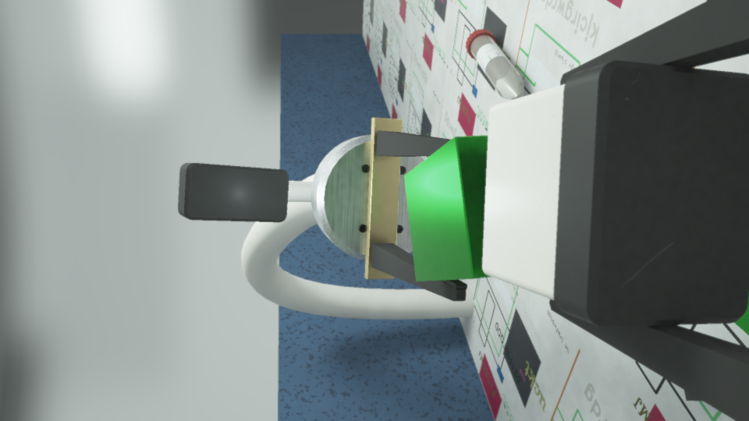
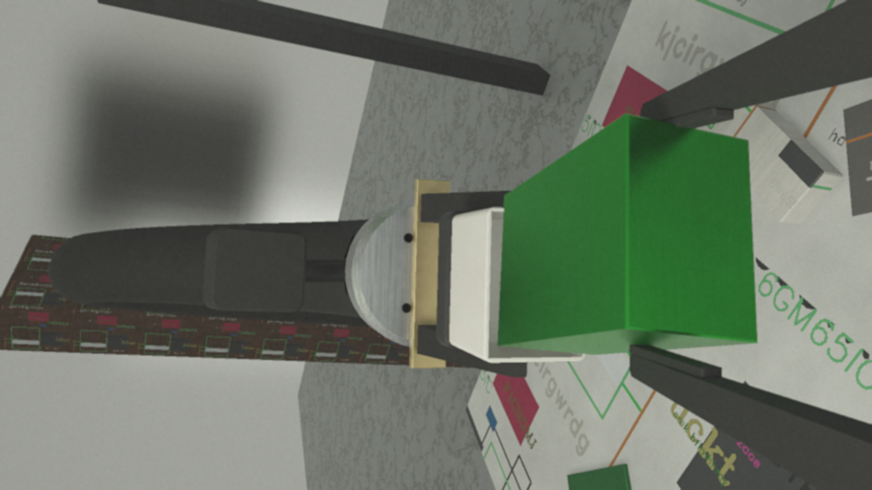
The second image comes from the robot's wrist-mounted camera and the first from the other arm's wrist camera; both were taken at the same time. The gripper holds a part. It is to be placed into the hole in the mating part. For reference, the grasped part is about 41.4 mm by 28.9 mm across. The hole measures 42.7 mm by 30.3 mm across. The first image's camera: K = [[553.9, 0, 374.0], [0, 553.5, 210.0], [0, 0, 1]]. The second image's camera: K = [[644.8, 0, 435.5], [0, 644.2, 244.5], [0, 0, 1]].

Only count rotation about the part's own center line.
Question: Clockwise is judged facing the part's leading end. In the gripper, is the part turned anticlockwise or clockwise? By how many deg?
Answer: anticlockwise, 5.9 deg
